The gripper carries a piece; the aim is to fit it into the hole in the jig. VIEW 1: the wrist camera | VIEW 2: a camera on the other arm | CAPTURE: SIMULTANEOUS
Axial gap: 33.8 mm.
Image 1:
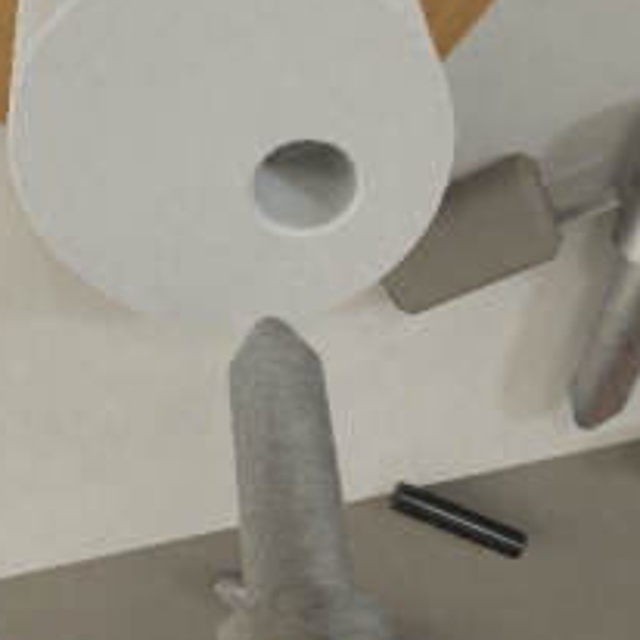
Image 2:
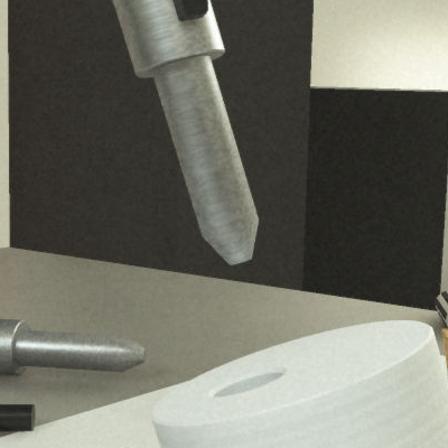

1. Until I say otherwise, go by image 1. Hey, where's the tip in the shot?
x=270, y=329
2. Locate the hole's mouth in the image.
x=306, y=191
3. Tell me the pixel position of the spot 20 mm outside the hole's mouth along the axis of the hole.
x=318, y=259
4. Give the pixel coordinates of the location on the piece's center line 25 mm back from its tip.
x=283, y=438
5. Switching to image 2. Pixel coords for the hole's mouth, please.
x=247, y=381
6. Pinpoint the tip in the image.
x=240, y=261
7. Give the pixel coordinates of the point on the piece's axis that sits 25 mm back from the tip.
x=216, y=181
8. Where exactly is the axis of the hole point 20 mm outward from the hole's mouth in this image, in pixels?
x=227, y=317
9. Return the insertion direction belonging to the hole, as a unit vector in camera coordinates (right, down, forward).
[0.28, 0.95, 0.13]
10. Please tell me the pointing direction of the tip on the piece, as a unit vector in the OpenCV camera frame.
[0.28, 0.95, 0.11]
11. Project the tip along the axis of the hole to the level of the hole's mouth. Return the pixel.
x=273, y=368
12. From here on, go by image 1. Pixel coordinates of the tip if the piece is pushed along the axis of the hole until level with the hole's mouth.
x=254, y=208
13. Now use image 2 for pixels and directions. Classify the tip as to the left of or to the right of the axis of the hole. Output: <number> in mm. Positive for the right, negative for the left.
8
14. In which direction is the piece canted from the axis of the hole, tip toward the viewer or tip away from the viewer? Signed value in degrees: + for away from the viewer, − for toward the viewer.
-1
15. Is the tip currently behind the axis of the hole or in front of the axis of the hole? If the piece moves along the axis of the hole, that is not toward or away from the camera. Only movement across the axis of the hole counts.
behind
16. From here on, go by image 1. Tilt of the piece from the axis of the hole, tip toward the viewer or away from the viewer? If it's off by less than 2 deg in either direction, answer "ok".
ok
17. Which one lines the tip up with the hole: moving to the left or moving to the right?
right
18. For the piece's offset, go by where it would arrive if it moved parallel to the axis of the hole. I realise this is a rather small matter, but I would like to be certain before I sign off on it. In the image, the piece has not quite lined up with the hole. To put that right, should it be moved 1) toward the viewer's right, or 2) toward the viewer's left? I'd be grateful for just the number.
1
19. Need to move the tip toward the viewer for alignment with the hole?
yes
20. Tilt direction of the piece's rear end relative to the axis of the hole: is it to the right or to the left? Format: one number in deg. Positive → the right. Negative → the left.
-1
